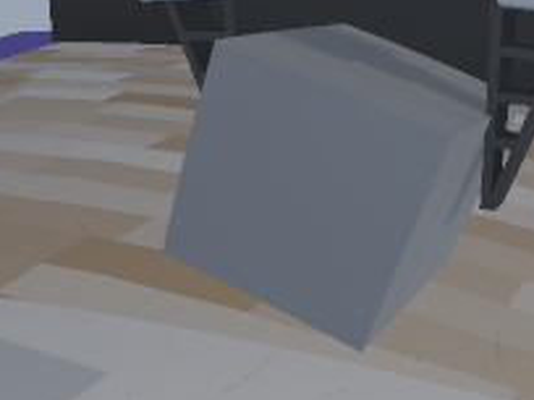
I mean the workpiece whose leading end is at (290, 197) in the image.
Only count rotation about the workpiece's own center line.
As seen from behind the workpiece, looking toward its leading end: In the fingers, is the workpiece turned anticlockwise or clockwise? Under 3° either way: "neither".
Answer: anticlockwise
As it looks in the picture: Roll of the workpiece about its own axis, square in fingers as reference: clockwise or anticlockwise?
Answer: clockwise
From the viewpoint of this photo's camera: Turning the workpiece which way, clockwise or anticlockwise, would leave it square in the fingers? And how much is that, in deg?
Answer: anticlockwise, 19°
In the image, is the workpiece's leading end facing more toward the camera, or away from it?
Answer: toward
